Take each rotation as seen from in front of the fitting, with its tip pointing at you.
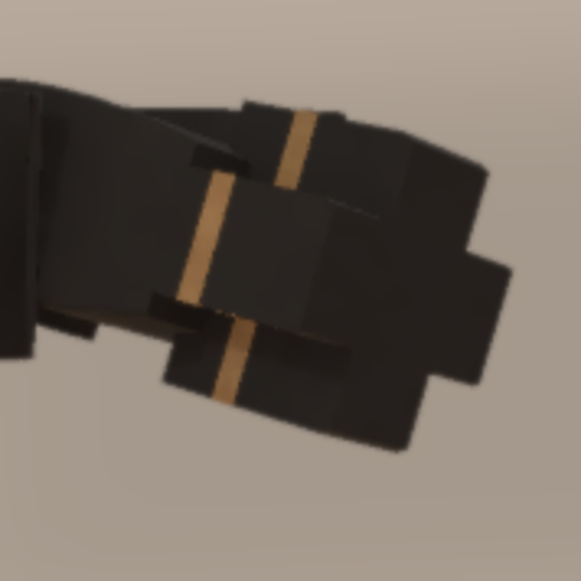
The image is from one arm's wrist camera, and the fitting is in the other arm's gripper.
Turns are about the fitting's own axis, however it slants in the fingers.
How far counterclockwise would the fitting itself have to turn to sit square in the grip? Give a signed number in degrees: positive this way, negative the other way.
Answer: 13
